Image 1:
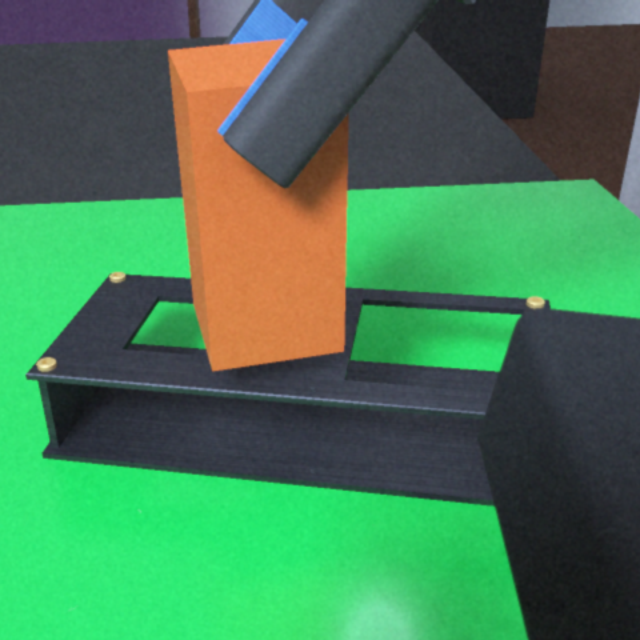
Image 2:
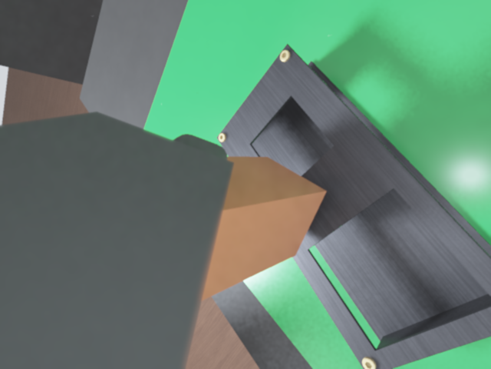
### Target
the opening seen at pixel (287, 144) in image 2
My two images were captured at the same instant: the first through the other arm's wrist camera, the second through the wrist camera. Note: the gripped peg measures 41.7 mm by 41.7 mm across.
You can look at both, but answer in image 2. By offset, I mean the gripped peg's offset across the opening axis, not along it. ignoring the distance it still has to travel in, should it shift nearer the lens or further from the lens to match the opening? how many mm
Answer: further from the lens, 4 mm
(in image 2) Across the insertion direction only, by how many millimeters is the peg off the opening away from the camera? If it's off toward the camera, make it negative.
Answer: -4 mm
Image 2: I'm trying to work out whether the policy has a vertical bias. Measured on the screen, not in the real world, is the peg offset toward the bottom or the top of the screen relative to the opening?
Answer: Bottom
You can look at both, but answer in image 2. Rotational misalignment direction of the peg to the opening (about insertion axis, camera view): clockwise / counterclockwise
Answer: counterclockwise
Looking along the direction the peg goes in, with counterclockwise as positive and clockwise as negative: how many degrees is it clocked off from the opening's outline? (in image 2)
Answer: 23°
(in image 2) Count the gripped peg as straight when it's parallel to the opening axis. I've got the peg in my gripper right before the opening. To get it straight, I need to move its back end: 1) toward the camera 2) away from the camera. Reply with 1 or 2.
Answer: 1
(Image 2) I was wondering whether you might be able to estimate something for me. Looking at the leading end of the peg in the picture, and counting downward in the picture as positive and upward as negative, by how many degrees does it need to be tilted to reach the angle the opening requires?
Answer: +2°
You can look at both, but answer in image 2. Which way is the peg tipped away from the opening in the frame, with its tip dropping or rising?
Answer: rising
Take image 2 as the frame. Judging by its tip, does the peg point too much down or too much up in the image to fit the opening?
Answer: up
